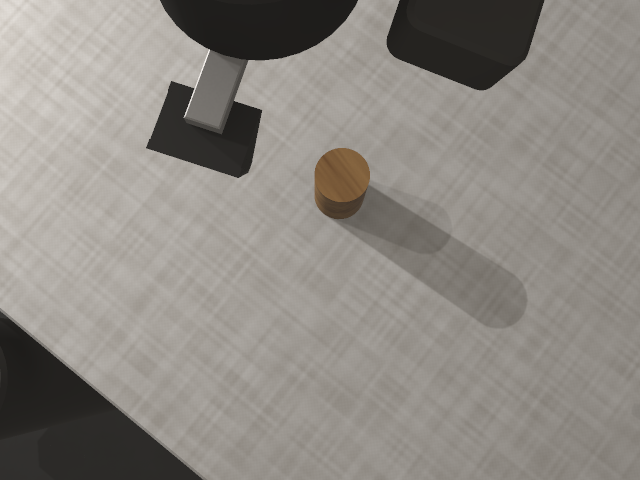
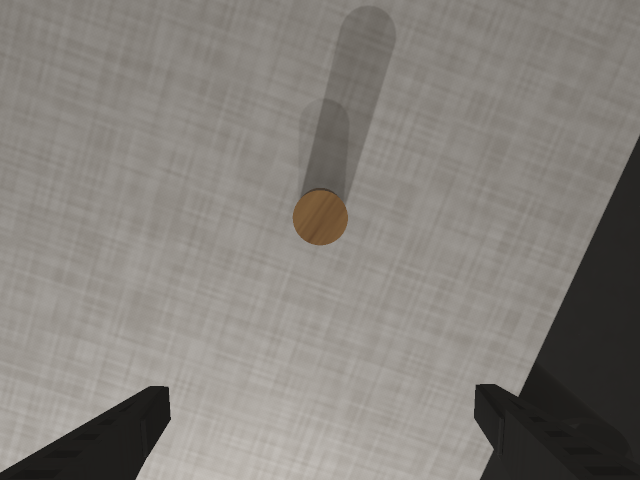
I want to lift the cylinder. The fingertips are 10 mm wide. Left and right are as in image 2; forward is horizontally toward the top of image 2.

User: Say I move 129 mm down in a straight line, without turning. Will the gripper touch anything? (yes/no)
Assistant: no
